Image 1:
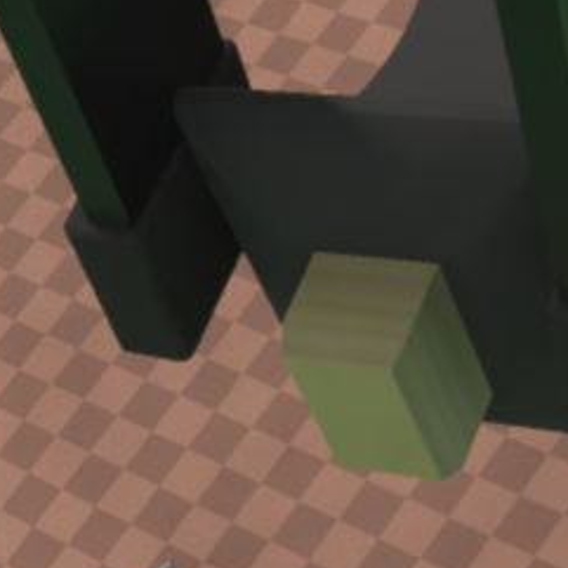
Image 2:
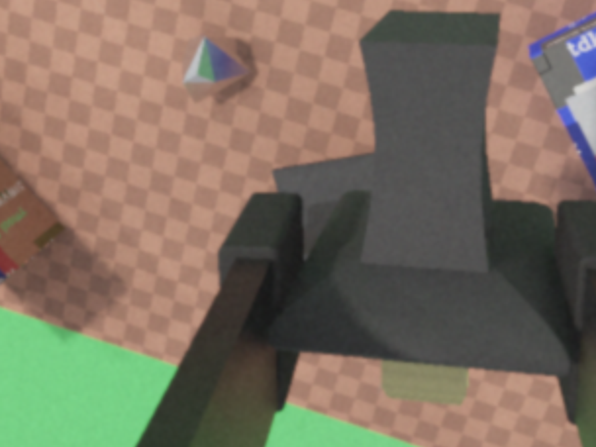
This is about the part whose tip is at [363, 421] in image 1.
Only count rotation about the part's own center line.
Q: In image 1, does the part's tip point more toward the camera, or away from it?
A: Toward
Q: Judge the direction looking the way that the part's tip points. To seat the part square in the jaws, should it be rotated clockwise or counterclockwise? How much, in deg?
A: Counterclockwise, 6 deg
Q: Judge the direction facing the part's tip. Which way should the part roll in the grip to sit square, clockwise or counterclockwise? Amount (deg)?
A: Clockwise, 6 deg
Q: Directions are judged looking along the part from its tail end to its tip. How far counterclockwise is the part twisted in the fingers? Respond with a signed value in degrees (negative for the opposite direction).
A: -6
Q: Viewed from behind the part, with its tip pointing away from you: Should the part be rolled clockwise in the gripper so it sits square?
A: No
